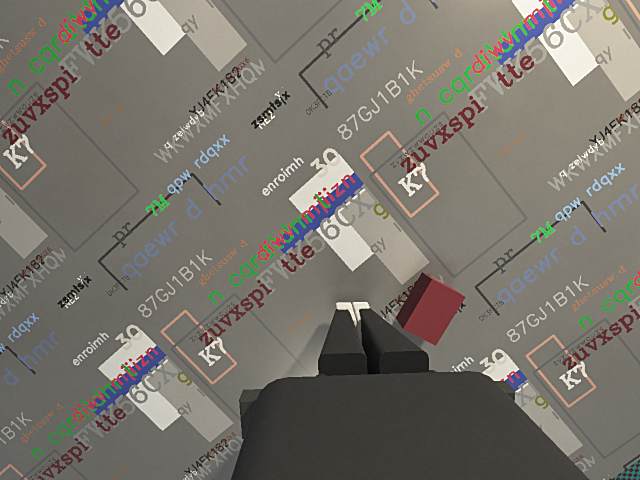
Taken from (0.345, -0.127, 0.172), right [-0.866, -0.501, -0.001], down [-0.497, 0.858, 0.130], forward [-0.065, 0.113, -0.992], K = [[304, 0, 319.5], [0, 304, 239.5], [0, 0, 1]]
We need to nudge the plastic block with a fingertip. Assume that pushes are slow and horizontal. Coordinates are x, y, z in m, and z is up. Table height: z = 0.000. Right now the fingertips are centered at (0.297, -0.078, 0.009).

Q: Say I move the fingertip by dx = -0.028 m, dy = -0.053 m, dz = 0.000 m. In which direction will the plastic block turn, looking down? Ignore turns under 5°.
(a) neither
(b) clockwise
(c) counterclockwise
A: b

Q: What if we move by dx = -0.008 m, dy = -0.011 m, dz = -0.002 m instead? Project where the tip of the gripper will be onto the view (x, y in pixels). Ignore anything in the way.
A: (374, 308)

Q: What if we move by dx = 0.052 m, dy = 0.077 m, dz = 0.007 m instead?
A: (200, 394)

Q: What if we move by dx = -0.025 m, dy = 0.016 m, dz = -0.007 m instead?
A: (373, 358)

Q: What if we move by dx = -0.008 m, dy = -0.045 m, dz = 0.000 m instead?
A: (406, 259)
